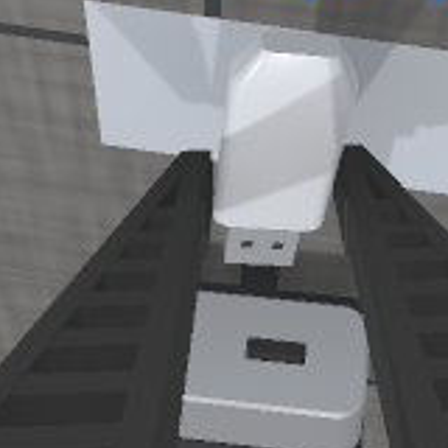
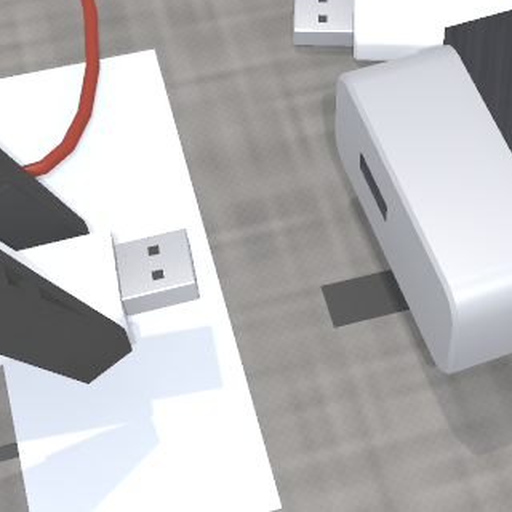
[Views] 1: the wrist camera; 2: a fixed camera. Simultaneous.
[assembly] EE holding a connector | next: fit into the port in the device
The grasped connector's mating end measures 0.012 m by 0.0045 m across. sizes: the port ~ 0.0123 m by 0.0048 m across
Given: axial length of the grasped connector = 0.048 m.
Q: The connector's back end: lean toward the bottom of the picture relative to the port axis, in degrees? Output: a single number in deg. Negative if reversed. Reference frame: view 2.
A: -3
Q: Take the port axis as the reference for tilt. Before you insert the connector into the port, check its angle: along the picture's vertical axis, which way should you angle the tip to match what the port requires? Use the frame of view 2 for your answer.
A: Up
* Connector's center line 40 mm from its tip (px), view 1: (292, 87)
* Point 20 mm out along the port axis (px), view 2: (260, 220)
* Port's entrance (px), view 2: (373, 186)
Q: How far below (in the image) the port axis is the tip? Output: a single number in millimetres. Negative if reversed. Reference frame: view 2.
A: +3.5
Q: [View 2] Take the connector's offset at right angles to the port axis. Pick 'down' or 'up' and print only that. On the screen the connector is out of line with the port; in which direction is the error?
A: down
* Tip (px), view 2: (192, 263)
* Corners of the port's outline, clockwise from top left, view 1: (247, 336), (307, 343), (304, 365), (244, 358)
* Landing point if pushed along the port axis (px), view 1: (262, 341)
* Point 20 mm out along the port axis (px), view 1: (274, 301)
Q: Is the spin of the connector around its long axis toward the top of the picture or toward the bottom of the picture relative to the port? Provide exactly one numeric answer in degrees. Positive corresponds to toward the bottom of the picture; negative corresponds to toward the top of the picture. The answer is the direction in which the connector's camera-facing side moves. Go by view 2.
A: -9
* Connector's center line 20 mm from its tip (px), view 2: (70, 292)
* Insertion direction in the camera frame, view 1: [0.01, 0.68, 0.73]
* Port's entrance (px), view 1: (275, 350)
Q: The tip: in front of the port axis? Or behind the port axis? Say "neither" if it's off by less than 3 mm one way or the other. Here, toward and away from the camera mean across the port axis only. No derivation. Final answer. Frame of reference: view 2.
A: neither
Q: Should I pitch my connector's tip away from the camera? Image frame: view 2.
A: Yes.
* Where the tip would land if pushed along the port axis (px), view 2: (379, 206)
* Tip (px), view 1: (258, 254)
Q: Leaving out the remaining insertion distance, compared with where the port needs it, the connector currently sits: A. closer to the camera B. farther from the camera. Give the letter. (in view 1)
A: B
